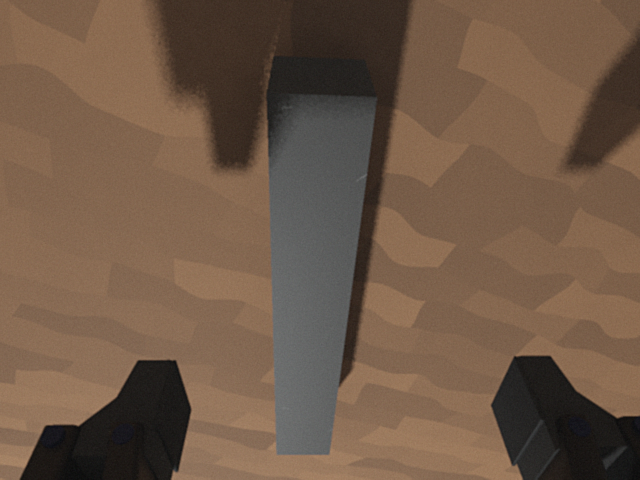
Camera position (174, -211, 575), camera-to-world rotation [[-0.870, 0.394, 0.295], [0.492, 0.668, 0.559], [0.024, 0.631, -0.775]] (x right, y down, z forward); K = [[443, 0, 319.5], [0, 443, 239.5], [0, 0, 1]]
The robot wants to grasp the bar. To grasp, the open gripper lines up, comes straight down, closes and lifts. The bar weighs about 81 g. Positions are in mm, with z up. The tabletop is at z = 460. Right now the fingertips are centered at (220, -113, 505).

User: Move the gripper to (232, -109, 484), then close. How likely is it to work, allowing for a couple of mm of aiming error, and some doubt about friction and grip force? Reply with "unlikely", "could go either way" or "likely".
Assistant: could go either way

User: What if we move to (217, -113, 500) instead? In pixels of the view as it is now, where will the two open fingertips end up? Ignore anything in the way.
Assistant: (198, 366) and (507, 363)

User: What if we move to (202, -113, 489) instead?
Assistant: (245, 319) and (545, 316)

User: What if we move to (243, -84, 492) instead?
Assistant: (194, 412) and (444, 408)

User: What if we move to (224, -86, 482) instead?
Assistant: (238, 367) and (487, 364)

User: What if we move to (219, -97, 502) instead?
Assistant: (223, 402) and (515, 398)

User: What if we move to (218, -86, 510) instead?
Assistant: (247, 443) and (538, 438)
